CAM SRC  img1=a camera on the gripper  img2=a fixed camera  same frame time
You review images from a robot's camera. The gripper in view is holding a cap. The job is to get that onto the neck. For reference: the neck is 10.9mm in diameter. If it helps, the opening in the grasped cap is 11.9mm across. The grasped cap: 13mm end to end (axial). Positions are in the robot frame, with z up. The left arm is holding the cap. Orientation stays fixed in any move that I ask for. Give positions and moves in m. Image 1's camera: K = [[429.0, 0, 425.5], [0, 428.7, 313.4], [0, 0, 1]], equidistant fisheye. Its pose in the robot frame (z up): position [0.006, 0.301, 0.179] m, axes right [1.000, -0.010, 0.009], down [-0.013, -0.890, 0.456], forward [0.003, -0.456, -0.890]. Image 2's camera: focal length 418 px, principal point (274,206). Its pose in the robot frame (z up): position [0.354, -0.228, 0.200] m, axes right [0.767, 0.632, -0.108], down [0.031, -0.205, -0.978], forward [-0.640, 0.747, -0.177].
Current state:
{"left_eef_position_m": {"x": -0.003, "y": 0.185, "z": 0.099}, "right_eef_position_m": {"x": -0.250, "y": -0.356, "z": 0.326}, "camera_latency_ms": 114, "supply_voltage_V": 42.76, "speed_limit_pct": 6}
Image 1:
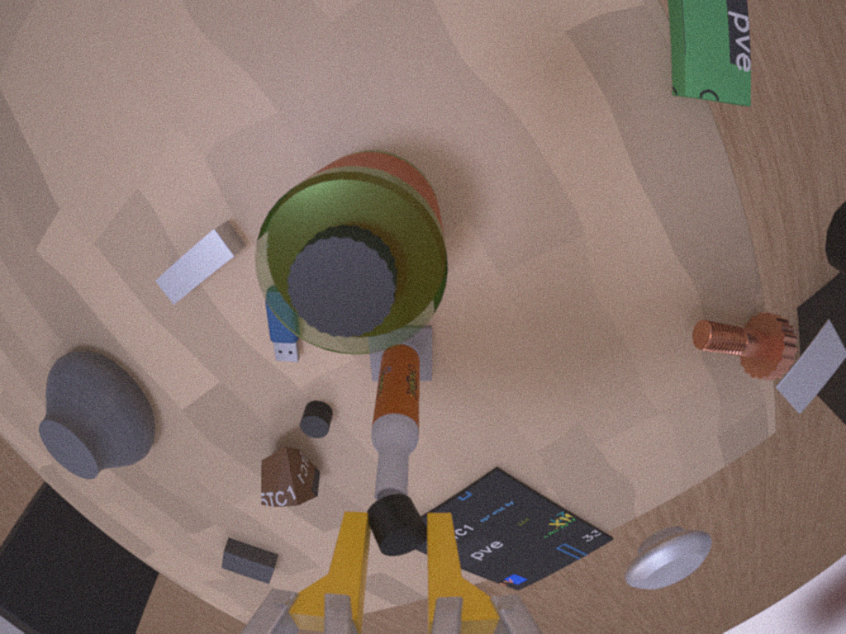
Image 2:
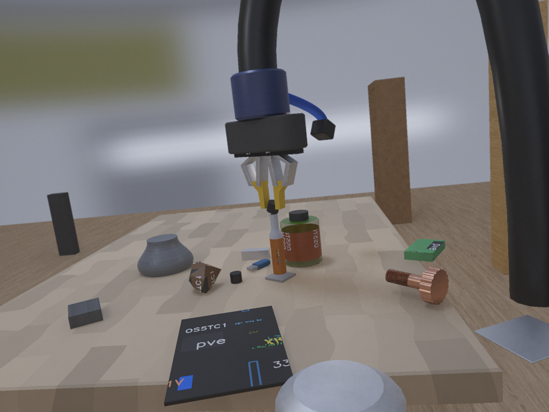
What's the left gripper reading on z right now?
0.099 m

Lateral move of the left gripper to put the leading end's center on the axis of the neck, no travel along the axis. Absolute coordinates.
{"x": -0.003, "y": 0.186, "z": 0.099}
